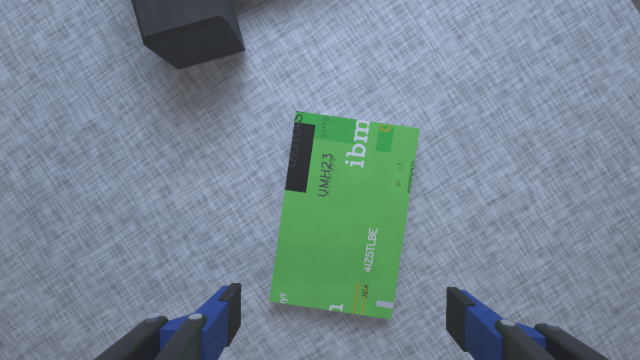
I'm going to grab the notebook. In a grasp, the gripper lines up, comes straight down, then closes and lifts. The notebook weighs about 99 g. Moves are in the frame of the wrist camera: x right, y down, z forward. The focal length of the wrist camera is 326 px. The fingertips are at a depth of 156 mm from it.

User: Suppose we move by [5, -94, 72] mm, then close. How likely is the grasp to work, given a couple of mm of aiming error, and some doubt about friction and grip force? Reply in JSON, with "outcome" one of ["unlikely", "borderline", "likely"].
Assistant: {"outcome": "borderline"}
